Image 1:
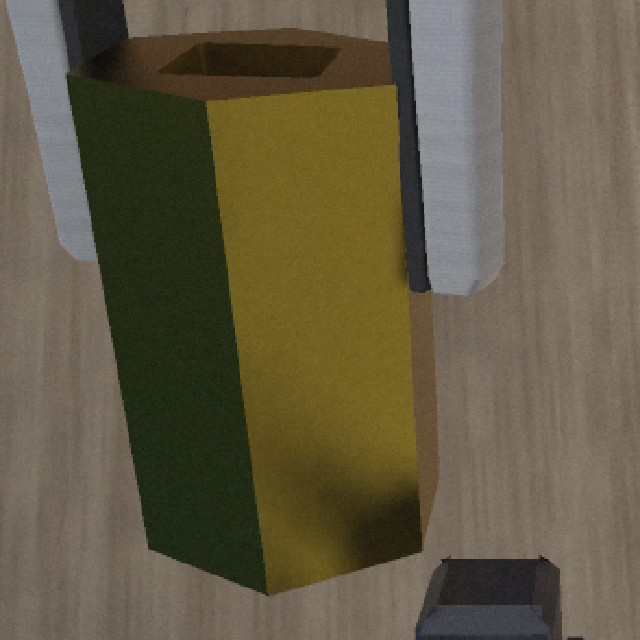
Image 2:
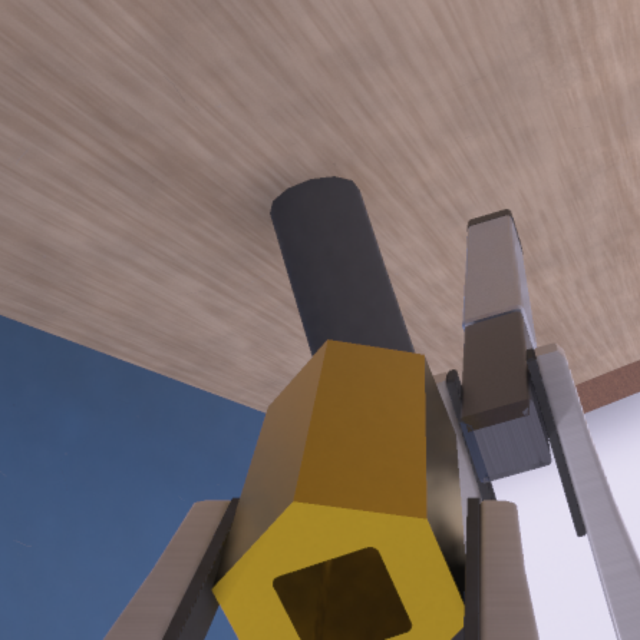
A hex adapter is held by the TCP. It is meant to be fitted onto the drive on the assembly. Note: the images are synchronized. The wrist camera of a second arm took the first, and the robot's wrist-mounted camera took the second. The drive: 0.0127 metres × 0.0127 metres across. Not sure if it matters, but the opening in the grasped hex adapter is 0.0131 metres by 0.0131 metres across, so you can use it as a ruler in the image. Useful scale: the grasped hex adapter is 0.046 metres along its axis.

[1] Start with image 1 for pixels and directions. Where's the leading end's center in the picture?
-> [302, 512]
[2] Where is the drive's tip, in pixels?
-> [489, 581]
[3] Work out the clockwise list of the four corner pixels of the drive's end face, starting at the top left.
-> [442, 554], [548, 554], [540, 609], [425, 610]
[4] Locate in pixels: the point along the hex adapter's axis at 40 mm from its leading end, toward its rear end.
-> [262, 128]
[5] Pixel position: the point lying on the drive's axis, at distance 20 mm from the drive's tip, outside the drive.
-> [477, 385]
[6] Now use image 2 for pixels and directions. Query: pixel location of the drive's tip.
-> [506, 446]
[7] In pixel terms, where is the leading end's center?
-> [363, 419]
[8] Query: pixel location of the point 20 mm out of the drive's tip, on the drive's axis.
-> [509, 507]
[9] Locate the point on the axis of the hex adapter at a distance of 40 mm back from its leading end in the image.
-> [346, 573]
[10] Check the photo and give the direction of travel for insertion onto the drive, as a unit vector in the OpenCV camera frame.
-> [-0.02, -0.29, 0.96]
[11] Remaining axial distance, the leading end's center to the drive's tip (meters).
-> 0.0014 m
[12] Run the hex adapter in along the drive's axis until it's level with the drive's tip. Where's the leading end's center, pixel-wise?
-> [364, 416]
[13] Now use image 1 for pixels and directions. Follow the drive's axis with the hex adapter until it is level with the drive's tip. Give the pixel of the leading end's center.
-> [304, 524]
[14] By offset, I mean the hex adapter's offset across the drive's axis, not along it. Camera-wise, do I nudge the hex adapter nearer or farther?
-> nearer
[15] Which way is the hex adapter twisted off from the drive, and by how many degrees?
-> Counterclockwise, 2°
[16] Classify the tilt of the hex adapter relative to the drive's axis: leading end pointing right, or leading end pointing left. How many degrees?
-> left, 1°
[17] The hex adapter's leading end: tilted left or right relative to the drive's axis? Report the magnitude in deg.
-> left, 1°
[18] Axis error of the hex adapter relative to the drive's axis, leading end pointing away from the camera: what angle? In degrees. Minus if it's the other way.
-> 5
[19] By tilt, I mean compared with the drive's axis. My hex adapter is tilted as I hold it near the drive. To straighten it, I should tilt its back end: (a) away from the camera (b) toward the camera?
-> a
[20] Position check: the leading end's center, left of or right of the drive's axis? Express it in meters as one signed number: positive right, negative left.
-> -0.0174
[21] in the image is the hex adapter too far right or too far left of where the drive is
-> too far left
